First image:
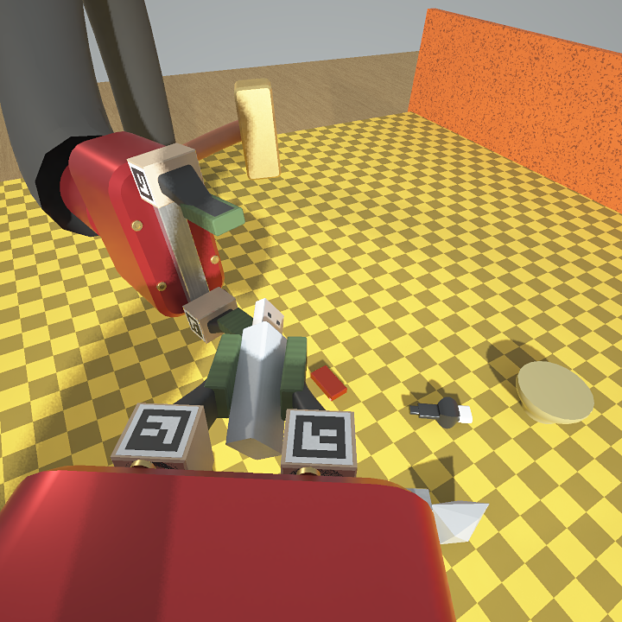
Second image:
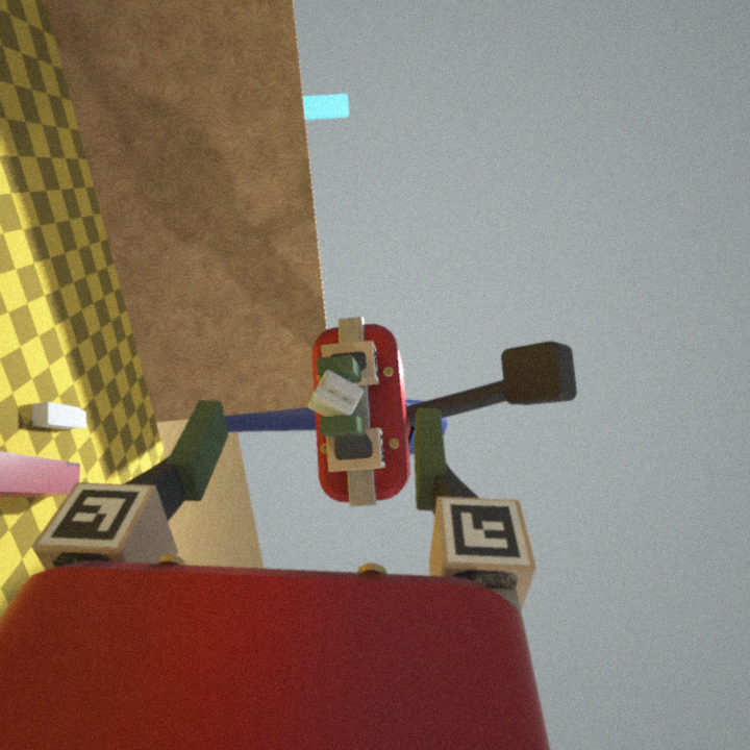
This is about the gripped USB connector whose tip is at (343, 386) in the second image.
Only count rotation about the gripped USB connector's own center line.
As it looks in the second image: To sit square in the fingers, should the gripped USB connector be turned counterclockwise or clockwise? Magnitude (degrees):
32° counterclockwise
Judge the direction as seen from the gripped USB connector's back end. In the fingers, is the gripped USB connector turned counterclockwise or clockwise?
Counterclockwise
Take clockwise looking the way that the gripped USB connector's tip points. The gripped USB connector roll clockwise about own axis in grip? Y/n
No
